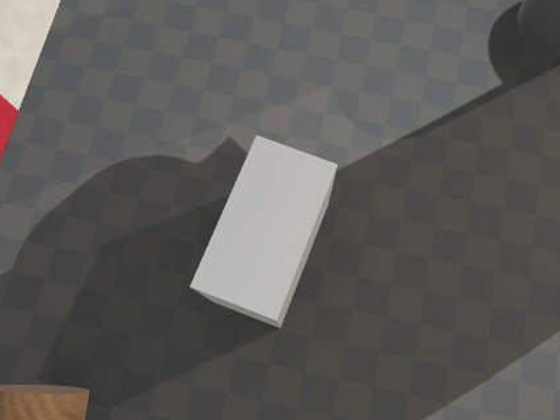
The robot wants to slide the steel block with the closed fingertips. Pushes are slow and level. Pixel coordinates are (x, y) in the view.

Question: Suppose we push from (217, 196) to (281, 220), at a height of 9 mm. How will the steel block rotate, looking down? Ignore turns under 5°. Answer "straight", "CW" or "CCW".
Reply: CW

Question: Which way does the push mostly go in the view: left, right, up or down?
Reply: right
